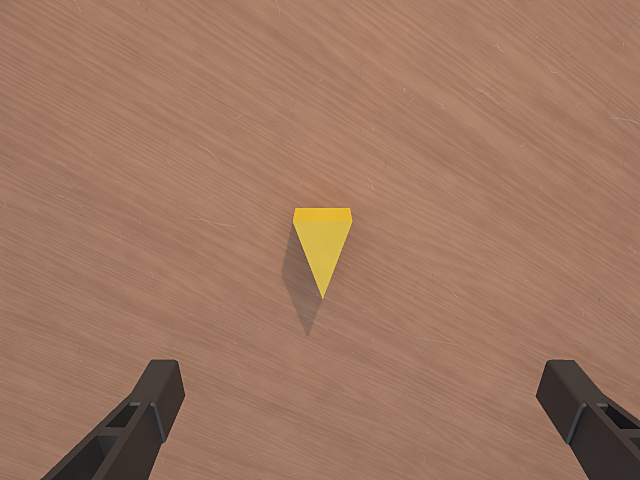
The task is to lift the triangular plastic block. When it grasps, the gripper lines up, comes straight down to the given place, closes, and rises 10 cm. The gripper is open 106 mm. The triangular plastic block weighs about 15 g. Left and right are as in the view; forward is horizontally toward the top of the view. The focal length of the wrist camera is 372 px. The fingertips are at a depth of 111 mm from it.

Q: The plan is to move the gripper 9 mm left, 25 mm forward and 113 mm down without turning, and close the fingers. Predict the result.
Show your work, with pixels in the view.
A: Open fingertips: [230, 187] and [425, 186]
Their height above the table: 9 mm
Way in: clear.
Between the pads: nothing. They close 9 mm to the side of it.
Answer: The fingers miss it, and close on air.

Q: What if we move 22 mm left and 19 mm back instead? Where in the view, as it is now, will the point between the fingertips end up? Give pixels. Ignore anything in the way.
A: [287, 422]

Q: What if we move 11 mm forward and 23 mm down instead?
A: [356, 303]

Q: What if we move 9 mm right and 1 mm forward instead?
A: [390, 376]

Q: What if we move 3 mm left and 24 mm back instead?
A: [346, 434]

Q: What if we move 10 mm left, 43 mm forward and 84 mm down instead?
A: [326, 166]

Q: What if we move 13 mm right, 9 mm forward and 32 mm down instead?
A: [390, 295]

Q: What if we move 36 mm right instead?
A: [481, 379]

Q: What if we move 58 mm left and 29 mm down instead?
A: [195, 317]
